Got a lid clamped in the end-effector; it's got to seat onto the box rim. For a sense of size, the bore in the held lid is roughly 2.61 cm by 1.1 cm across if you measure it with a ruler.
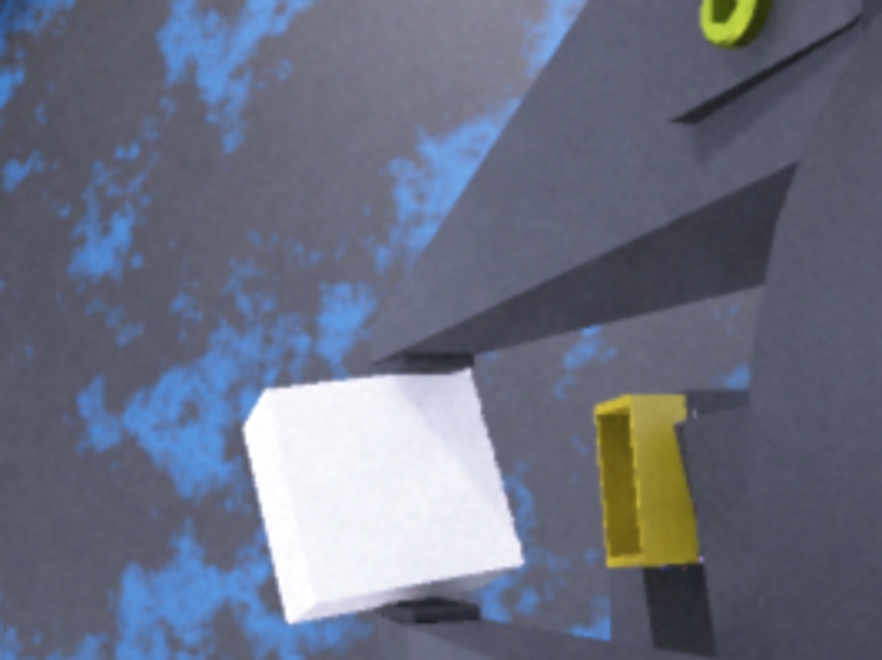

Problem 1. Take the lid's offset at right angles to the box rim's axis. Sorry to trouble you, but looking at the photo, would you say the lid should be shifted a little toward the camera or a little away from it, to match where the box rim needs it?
toward
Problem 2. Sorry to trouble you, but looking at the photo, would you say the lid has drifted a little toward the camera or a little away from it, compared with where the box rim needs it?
away
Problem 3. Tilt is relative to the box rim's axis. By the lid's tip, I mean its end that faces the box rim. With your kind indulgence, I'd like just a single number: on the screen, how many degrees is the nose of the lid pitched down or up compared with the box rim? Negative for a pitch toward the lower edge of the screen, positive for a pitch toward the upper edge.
+7°
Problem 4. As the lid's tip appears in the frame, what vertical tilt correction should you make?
Tip tilted down
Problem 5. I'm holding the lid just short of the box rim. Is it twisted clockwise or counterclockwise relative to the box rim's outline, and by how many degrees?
Counterclockwise, 11 degrees.
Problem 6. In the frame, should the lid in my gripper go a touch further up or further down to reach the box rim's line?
down
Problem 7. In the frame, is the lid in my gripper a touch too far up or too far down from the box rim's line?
up
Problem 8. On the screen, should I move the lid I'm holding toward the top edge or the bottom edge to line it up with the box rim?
bottom
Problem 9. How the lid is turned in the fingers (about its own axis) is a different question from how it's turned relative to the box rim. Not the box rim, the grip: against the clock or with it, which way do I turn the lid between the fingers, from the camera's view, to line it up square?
with
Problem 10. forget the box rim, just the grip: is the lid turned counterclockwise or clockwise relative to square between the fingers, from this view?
counterclockwise
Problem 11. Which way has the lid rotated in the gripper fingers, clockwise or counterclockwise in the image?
Counterclockwise
